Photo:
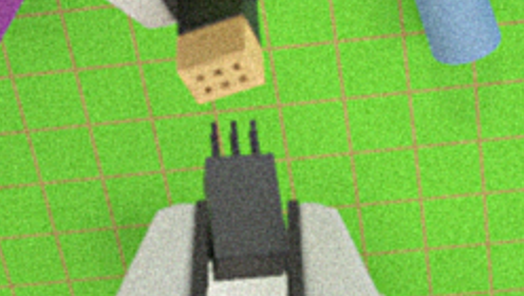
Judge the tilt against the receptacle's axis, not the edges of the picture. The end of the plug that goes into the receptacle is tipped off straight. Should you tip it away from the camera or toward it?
away
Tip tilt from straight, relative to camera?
8.3° toward the camera.
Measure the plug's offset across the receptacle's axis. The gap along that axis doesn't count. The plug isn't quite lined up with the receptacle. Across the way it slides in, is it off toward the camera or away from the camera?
away
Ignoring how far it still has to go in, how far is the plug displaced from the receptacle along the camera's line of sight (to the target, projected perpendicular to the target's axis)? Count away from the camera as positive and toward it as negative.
+2.5 mm
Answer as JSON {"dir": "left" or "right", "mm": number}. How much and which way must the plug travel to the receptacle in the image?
{"dir": "left", "mm": 1.1}
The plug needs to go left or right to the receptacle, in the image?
Left
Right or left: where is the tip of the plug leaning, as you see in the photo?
left
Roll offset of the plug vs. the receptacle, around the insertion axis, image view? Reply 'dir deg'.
cw 25.7
